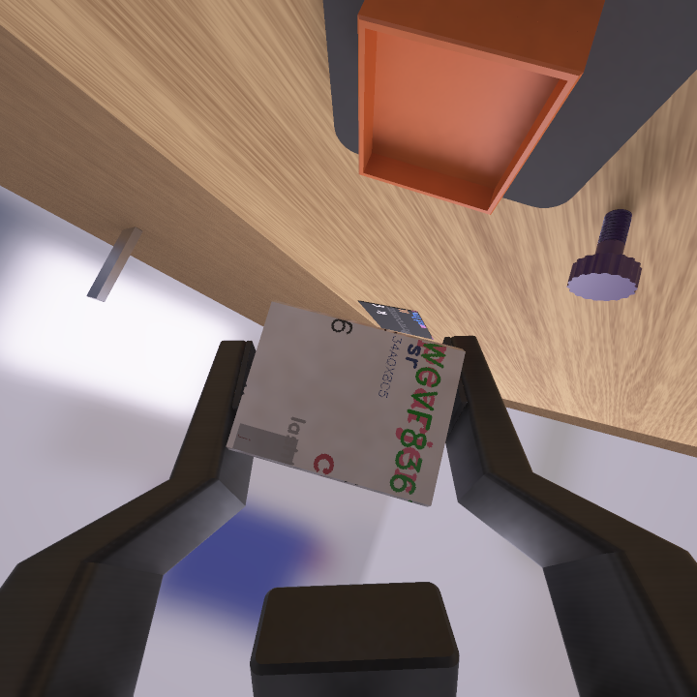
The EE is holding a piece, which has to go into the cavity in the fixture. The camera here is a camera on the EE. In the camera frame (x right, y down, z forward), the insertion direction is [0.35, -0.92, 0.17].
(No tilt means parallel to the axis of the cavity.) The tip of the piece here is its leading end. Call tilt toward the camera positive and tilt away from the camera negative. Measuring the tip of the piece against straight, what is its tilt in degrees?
+2°
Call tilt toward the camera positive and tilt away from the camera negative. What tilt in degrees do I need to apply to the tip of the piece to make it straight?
-2°
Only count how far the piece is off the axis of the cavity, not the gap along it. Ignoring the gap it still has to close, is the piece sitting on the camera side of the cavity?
No
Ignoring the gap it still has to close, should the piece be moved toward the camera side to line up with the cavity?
Yes
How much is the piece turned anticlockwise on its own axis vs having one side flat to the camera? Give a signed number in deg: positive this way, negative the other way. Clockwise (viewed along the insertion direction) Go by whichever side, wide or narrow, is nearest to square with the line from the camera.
1
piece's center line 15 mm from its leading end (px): [346, 408]
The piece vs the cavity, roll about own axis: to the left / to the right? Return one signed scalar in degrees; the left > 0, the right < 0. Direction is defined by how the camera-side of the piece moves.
-2
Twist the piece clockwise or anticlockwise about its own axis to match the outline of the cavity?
anticlockwise
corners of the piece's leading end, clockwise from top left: [275, 300], [462, 349], [423, 367], [304, 336]
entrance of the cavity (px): [439, 138]
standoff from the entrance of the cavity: 46.7 mm
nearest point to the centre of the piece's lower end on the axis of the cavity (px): [365, 332]
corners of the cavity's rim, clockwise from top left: [365, 28], [568, 80], [487, 211], [363, 173]
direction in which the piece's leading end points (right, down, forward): [0.26, -0.95, 0.14]
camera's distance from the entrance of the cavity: 8.9 cm
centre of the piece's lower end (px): [364, 341]
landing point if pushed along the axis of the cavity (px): [431, 163]
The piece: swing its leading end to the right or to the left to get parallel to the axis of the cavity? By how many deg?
6 degrees right
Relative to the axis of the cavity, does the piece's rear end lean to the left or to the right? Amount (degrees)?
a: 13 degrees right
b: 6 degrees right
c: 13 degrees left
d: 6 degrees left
b
